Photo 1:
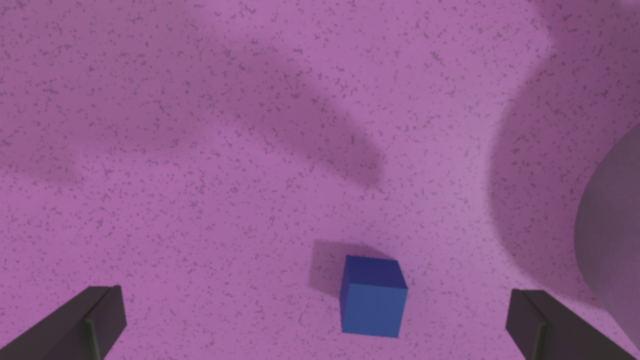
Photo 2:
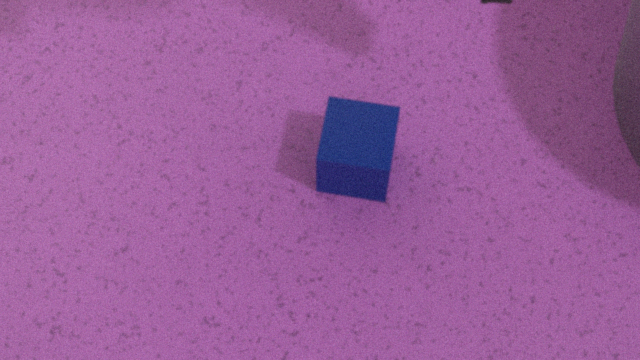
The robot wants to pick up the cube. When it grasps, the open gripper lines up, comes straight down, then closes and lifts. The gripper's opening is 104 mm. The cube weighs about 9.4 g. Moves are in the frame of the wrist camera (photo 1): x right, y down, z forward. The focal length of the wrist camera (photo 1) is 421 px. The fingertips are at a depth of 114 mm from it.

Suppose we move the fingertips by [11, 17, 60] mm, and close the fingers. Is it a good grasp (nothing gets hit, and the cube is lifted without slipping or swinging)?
Yes

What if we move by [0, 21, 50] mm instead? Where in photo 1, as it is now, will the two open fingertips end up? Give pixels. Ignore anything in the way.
[184, 321] and [450, 323]

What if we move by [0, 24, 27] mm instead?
[162, 352] and [471, 355]
